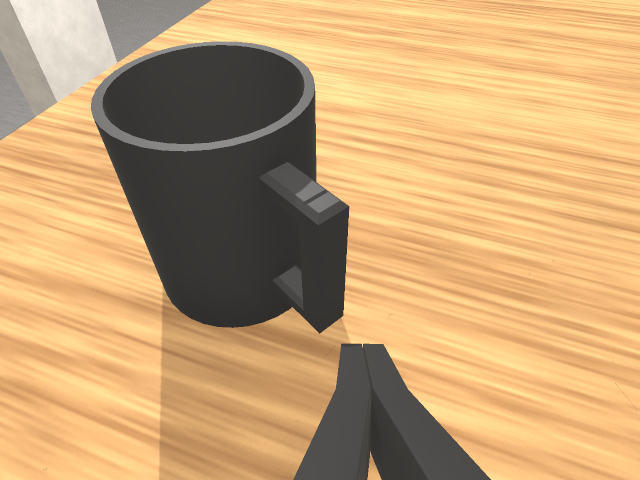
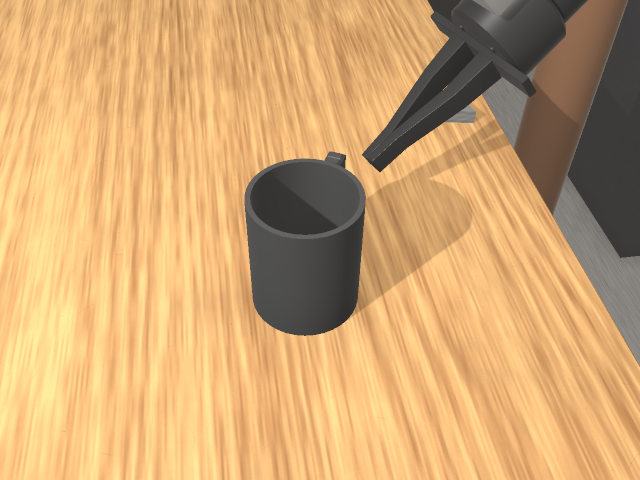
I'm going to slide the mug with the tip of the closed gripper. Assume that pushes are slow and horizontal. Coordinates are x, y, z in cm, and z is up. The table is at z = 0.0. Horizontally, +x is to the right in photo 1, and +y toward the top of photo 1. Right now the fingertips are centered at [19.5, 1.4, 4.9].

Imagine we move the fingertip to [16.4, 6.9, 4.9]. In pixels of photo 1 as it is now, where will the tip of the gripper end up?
[264, 231]

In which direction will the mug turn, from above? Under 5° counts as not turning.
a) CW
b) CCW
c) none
c
